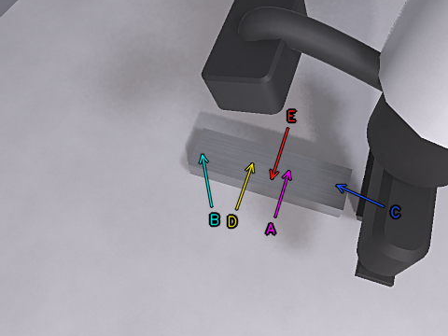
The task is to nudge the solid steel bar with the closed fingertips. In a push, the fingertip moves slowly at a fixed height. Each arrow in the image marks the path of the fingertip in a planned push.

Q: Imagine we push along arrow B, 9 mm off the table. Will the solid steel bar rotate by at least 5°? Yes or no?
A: Yes
